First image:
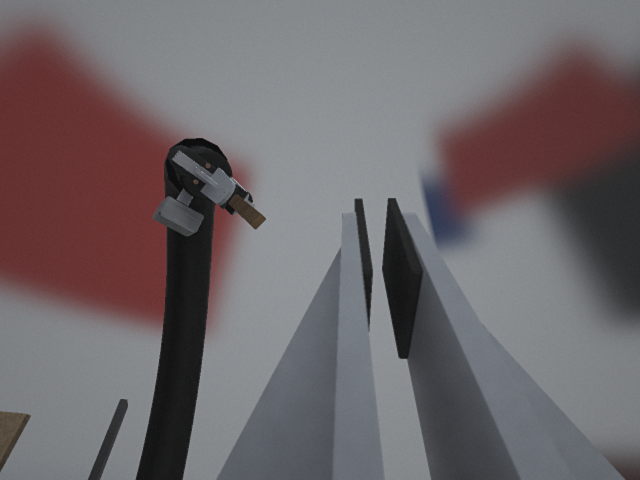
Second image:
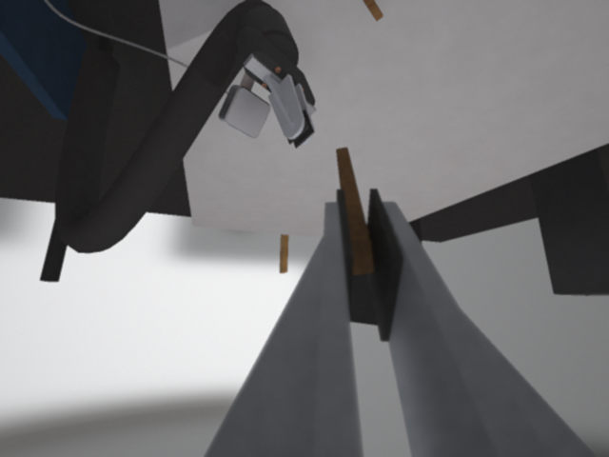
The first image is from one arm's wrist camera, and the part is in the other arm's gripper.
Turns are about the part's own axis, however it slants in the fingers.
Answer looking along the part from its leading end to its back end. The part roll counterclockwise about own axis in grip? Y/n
No
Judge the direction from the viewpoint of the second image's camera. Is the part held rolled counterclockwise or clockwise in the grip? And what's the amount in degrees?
Counterclockwise, 9°
